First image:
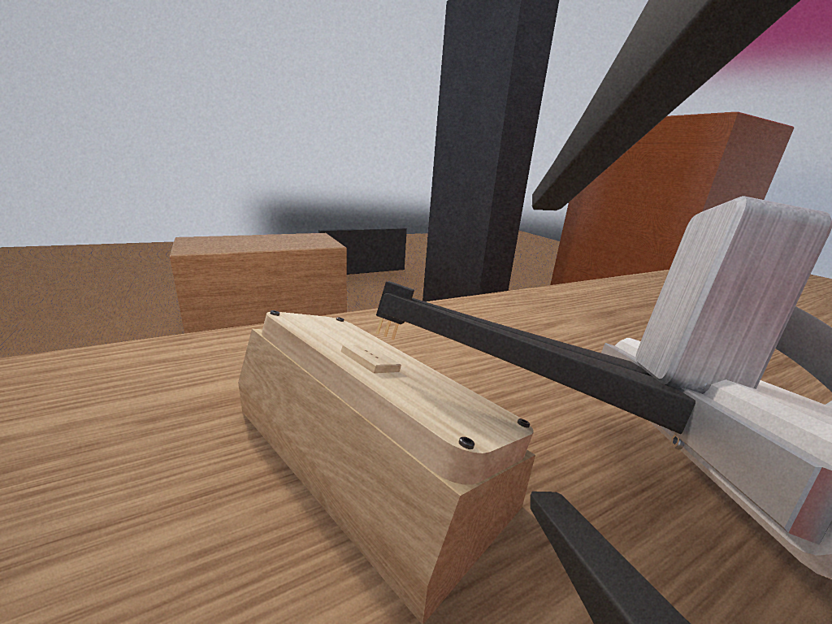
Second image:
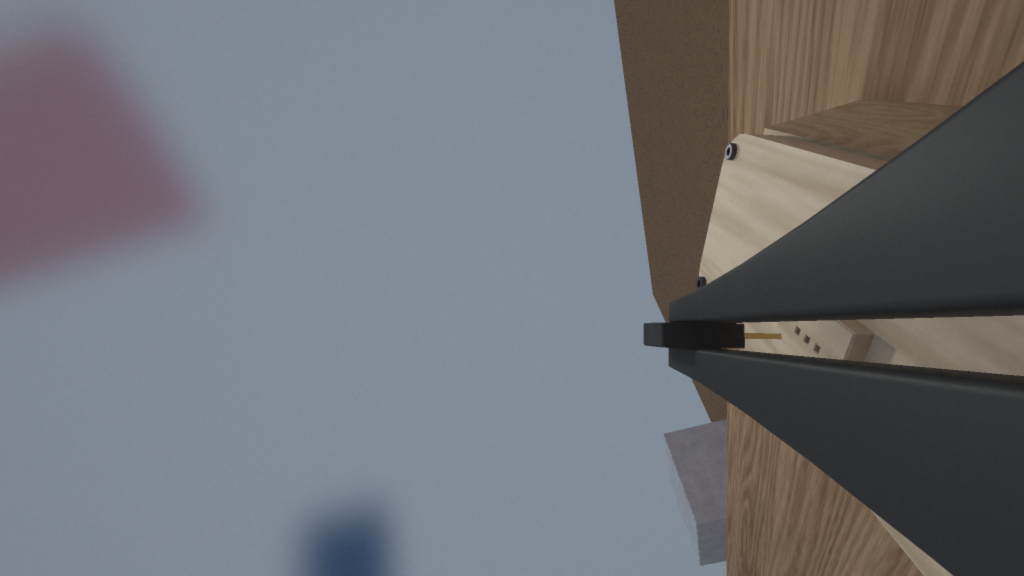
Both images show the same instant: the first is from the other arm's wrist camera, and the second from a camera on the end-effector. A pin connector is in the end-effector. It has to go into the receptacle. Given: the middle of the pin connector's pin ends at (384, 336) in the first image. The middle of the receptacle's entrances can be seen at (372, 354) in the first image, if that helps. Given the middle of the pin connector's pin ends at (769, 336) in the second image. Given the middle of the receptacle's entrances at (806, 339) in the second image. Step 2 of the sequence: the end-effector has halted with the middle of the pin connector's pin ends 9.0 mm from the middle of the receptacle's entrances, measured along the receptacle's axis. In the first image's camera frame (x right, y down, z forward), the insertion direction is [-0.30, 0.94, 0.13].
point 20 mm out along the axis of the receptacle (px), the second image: (705, 335)
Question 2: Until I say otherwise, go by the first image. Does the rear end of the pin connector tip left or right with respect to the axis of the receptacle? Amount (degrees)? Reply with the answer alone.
0.3° left
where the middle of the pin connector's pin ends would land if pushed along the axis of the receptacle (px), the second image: (816, 338)
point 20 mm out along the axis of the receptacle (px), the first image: (385, 309)
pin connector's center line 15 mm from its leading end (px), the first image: (395, 302)
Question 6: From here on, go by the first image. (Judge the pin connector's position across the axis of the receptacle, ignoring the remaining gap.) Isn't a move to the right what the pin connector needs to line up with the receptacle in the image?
No
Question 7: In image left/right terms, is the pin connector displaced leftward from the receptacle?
No
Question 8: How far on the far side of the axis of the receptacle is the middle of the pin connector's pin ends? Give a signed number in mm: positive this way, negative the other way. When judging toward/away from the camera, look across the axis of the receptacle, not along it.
-0.4
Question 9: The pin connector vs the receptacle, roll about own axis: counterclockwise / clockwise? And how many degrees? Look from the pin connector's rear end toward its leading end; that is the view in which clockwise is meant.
28.6° counterclockwise
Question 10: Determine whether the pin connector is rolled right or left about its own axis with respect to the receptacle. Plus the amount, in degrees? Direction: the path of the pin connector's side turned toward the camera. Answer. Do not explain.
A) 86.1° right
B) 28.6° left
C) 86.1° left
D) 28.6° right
D
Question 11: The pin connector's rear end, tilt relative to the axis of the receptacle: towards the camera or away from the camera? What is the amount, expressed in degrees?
1.9° towards
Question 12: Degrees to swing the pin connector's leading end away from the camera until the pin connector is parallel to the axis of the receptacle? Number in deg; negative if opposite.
-1.9
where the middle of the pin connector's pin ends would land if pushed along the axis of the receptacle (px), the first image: (378, 356)
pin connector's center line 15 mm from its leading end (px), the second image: (691, 335)
